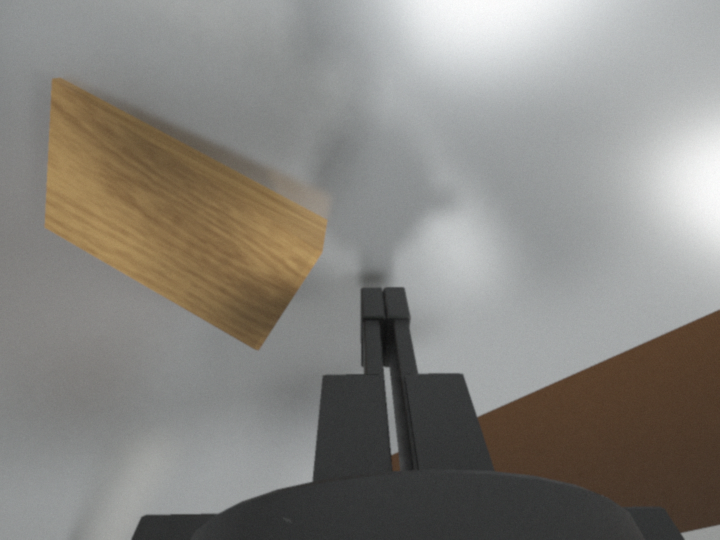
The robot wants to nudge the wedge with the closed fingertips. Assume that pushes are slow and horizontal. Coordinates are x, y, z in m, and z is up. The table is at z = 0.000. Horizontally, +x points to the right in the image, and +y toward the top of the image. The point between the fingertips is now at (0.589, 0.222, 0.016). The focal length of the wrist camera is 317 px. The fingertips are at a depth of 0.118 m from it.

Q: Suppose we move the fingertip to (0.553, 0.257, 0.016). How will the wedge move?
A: It slides, and turns counterclockwise by about 30° (seen from above).

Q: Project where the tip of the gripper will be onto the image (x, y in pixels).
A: (269, 232)

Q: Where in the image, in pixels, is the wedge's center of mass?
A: (211, 245)
